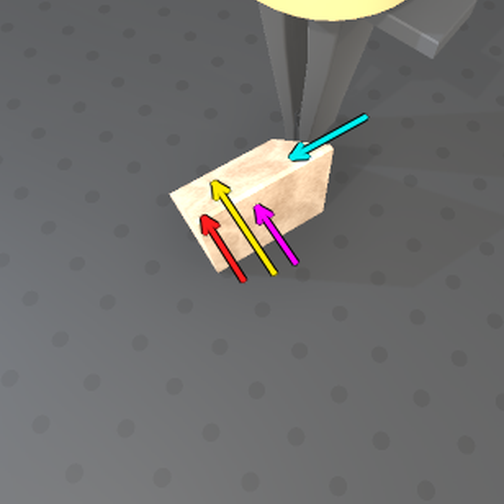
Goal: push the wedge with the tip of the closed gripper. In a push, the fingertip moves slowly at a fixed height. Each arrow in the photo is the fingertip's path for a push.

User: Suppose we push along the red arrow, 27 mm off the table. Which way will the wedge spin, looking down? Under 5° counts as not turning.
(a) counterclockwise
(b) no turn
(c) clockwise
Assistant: c
